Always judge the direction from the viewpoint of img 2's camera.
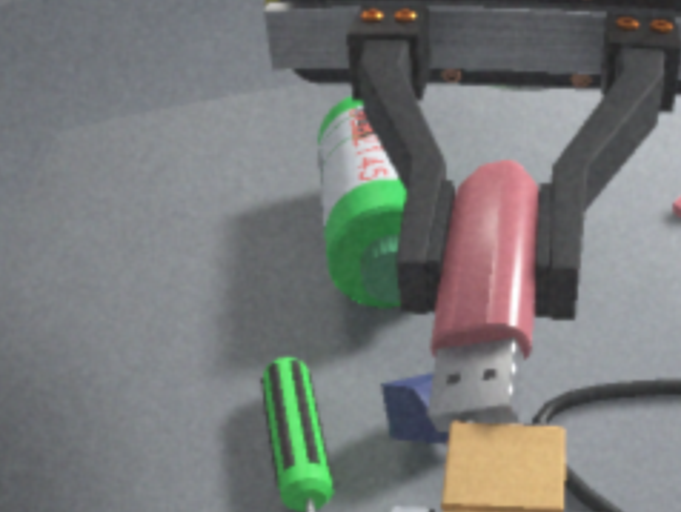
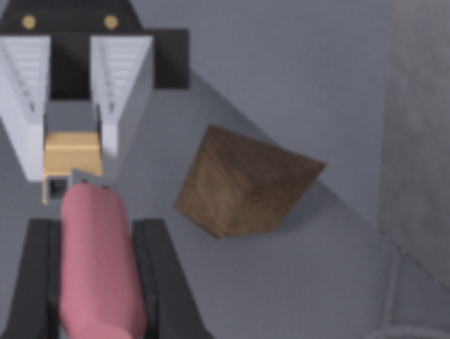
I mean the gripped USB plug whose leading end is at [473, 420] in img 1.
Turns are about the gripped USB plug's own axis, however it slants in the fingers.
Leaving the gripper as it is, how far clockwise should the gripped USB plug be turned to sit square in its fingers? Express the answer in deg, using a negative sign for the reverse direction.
-17
